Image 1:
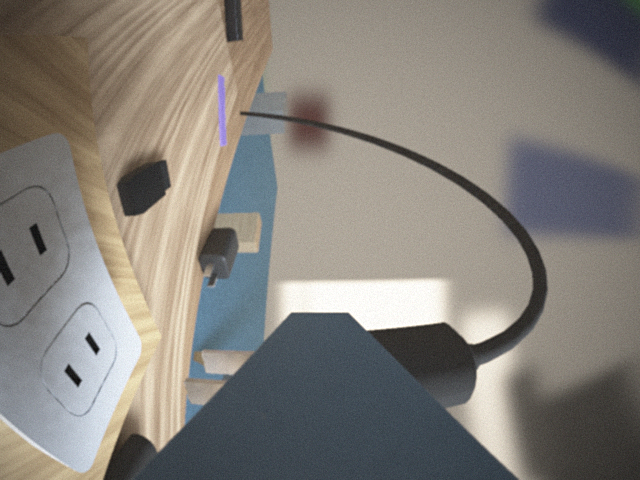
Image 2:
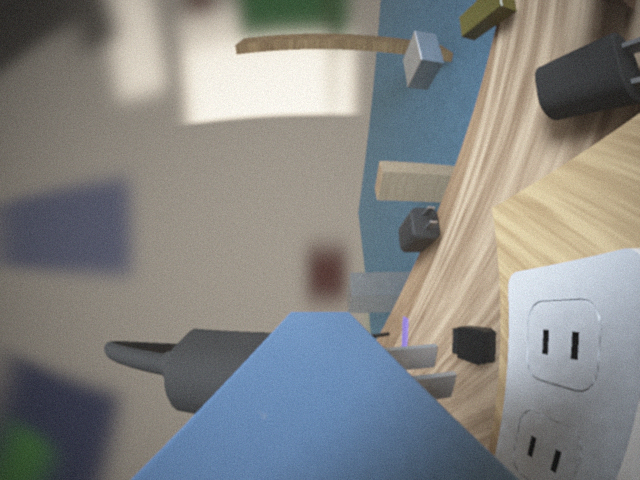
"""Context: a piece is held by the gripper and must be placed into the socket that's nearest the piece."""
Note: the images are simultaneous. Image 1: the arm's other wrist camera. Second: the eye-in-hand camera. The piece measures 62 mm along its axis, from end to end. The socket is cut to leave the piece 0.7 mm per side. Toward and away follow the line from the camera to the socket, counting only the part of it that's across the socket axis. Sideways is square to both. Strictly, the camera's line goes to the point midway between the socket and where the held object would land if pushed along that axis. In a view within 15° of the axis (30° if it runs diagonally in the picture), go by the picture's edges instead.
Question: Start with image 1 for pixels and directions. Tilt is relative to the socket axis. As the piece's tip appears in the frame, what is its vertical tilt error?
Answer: Tip tilted down

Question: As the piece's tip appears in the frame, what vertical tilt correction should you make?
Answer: Tip tilted up

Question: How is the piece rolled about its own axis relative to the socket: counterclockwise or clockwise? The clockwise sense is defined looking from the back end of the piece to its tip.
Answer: Clockwise

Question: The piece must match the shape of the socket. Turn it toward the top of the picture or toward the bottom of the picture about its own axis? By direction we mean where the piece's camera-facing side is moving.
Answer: Down

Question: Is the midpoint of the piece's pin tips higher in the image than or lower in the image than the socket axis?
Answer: Higher

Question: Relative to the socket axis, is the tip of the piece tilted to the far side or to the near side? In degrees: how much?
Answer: Near side, 1°
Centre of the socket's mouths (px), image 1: (83, 359)
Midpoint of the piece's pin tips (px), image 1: (196, 375)
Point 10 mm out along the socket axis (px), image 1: (106, 365)
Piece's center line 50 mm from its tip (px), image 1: (407, 368)
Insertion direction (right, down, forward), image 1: [-1.00, 0.00, -0.01]
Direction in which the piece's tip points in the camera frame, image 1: [-1.00, 0.04, -0.03]
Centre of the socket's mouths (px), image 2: (559, 343)
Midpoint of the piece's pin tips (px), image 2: (444, 368)
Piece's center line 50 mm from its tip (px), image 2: (232, 373)
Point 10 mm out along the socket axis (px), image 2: (536, 349)
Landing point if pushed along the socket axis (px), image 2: (556, 347)
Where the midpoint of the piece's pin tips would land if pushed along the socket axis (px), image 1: (83, 353)
